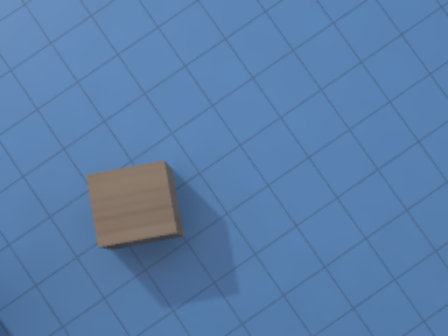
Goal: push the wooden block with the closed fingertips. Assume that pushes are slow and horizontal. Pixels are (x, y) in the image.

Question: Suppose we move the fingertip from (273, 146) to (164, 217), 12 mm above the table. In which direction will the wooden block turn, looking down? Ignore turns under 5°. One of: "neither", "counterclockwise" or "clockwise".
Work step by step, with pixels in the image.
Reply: In the image, it goes mostly left.
The center of mass is at (137, 206).
The push's line passes below the center of mass.
Pushing left, below the center of mass, turns it clockwise.
Answer: clockwise
